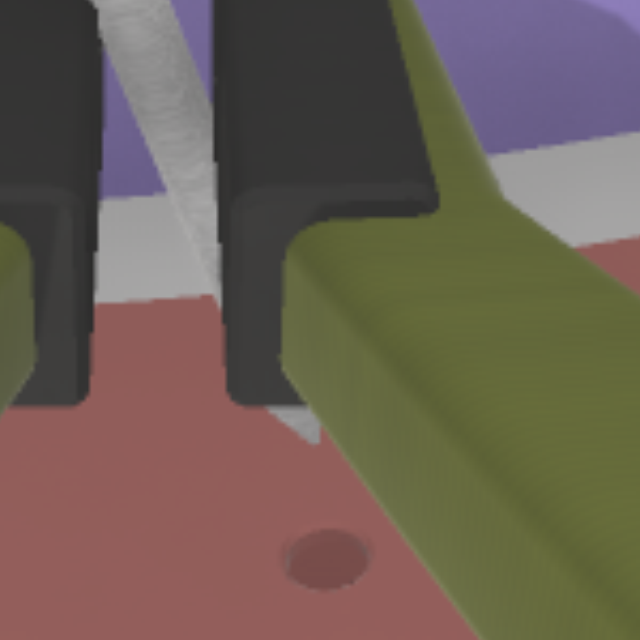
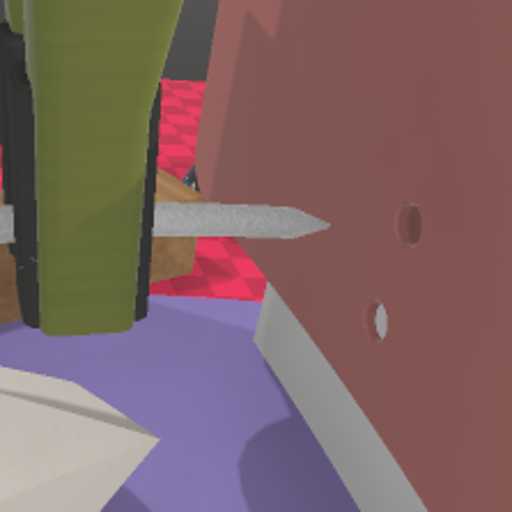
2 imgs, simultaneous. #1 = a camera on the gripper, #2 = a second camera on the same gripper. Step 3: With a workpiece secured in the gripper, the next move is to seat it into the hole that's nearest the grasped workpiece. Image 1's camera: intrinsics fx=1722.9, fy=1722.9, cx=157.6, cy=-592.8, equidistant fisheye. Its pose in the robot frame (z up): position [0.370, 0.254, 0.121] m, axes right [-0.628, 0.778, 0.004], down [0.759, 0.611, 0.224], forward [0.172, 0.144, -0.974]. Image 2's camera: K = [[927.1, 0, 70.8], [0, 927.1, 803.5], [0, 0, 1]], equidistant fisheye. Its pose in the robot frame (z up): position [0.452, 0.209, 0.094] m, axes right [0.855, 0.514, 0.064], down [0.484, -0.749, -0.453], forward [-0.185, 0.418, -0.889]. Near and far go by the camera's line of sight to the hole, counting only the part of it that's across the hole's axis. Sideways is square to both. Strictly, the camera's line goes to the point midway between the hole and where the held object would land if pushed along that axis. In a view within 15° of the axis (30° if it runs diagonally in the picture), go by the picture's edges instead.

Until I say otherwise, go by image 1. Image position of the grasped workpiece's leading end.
[315, 441]
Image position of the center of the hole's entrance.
[326, 555]
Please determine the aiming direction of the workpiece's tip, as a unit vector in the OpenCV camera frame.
[0.29, 0.90, 0.33]
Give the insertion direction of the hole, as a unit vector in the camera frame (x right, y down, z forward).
[0.12, 0.97, 0.22]
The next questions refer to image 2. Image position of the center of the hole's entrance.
[407, 224]
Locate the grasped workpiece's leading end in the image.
[328, 225]
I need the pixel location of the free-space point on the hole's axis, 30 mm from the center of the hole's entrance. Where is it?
[179, 216]
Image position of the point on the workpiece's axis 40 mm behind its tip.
[14, 223]
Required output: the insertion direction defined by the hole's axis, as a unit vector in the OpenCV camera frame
[0.97, -0.20, 0.17]
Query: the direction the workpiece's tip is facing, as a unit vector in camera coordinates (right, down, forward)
[0.89, -0.29, 0.34]
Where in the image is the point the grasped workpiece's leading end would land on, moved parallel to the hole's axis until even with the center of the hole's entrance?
[405, 230]
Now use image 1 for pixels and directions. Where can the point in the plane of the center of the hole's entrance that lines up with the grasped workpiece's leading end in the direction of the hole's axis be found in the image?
[325, 545]
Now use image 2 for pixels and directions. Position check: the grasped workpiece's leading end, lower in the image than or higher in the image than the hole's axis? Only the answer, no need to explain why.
lower
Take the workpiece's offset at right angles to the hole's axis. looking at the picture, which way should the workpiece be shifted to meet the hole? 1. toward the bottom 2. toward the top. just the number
2
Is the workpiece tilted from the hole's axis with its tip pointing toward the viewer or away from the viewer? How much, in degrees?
away, 12°
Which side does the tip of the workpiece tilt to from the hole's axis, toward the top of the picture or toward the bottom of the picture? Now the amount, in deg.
down, 1°
